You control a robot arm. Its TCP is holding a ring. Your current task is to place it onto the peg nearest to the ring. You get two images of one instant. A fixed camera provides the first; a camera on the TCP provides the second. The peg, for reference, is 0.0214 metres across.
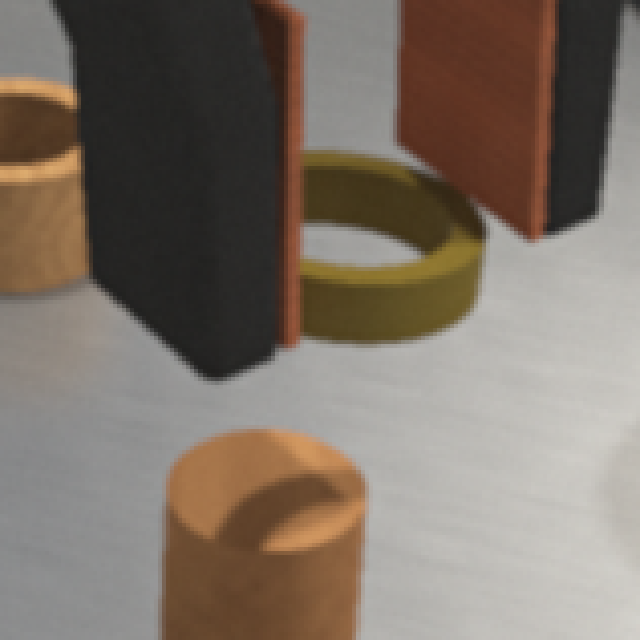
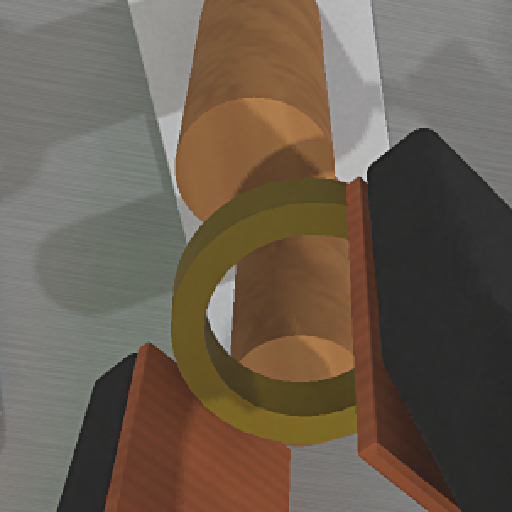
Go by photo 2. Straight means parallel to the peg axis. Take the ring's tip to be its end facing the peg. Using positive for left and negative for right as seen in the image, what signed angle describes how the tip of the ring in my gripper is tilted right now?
3°

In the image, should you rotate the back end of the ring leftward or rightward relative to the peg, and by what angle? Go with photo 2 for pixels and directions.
Leftward, 3°

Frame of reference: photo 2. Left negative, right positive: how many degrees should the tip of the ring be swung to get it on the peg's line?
3°

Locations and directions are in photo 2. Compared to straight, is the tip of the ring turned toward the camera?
No

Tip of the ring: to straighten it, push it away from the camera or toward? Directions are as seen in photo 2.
Toward

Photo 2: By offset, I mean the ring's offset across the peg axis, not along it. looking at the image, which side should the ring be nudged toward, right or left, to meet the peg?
left

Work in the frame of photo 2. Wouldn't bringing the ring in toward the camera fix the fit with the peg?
Yes

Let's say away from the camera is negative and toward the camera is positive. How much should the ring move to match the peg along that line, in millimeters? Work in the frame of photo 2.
+1 mm
